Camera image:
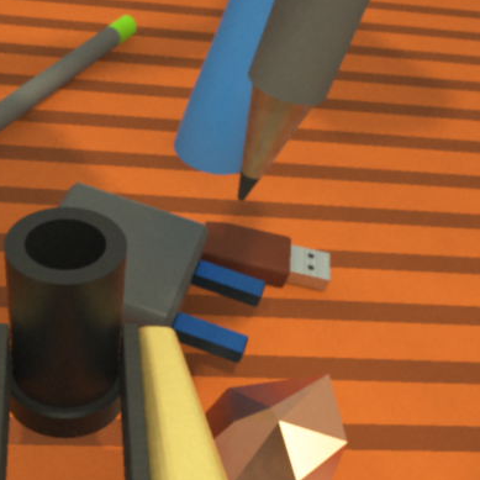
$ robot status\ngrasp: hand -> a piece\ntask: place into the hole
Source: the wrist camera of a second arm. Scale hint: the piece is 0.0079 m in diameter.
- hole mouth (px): (65, 243)
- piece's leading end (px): (240, 198)
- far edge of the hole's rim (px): (70, 219)
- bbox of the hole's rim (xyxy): [24, 219, 106, 269]
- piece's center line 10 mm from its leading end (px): (274, 115)
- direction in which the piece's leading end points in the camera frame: [-0.19, 0.69, 0.70]
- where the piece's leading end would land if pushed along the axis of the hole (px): (220, 304)
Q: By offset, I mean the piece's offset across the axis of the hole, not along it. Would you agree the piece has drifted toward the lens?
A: Yes
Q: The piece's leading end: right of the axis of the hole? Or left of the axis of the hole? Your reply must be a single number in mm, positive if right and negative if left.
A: 20.4
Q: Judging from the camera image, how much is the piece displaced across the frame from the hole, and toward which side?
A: 20.4 mm toward the right
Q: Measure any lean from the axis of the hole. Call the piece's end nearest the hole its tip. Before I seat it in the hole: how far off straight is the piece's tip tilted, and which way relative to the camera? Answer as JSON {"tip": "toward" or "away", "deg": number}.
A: {"tip": "toward", "deg": 2.6}
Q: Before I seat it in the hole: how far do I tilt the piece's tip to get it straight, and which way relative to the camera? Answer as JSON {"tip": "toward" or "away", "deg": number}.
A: {"tip": "away", "deg": 2.6}
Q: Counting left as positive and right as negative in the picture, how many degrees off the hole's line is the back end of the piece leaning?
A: -10.4°
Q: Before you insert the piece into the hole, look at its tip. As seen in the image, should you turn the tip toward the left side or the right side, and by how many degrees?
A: The right side, 10.4 degrees
